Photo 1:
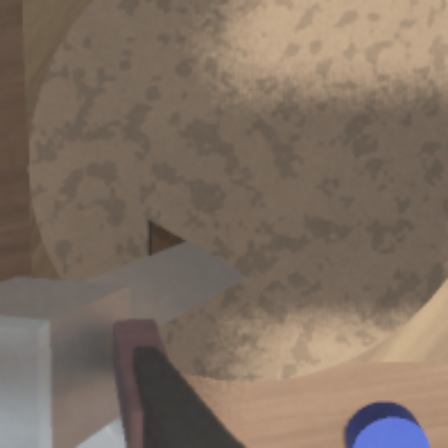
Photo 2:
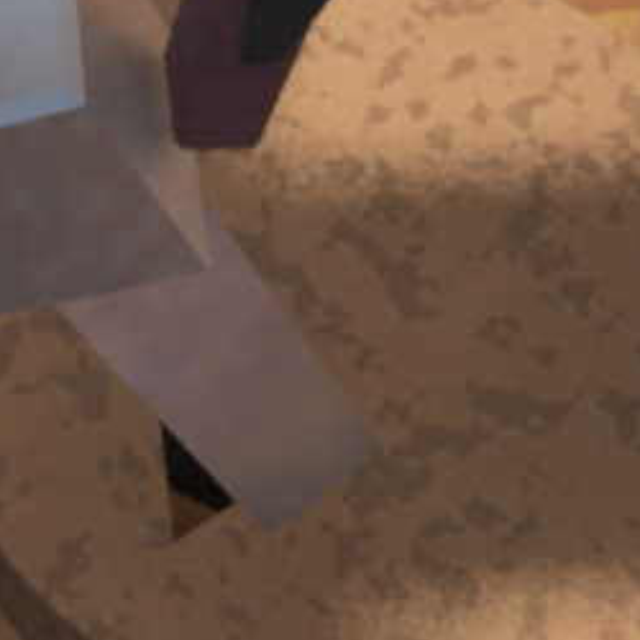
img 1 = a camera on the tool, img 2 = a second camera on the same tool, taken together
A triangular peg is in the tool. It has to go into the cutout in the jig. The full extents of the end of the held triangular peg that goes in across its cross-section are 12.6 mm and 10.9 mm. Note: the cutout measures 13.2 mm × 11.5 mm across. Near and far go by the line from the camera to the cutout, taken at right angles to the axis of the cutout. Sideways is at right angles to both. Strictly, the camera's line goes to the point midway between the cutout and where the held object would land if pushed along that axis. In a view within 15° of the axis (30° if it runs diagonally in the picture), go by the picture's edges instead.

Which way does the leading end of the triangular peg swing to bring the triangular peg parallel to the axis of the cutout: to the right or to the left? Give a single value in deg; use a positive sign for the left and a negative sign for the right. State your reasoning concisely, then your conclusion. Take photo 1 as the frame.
Leading end at (208, 275)
50 mm back along its center line: (91, 333)
If it were straight, that would be at (219, 358)
The difference has a component of 129.3 px to the left
At about 7.27 px/mm, that's 129.3 / 7.27 = 17.8 mm
Its back end leans asin(17.8 / 50) = 21° that way, so its leading end points to the right
Answer: +21
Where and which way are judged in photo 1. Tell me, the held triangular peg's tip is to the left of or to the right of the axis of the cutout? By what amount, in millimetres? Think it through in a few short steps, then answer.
Leading end at (208, 275), cutout at (168, 254)
Gap along the axis ≈ 8.2 mm
Pushed straight in, it lands at (207, 265)
Its miss has a component of 39.0 px to the right
Scale that way ≈ 5.3 px/mm
Offset = 39.0 / 5.3 = 7.4 mm
Answer: Right, 7.4 mm
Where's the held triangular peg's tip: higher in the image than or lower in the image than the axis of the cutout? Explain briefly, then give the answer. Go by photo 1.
Leading end at (208, 275), cutout at (168, 254)
Gap along the axis ≈ 8.2 mm
Pushed straight in, it lands at (207, 265)
Its miss has a component of 10.3 px toward the bottom of the picture
Scale that way ≈ 5.17 px/mm
Offset = 10.3 / 5.17 = 2.0 mm
Answer: Lower
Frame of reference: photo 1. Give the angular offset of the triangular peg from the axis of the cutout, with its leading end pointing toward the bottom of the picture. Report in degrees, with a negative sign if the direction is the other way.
+2
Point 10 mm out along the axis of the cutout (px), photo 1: (168, 265)
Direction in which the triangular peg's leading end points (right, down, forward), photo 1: [0.47, -0.25, 0.85]
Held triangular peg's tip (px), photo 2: (299, 461)
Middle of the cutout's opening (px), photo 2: (207, 471)
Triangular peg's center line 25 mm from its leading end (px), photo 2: (213, 356)
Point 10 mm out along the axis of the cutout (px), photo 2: (214, 435)
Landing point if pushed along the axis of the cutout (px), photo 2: (289, 490)
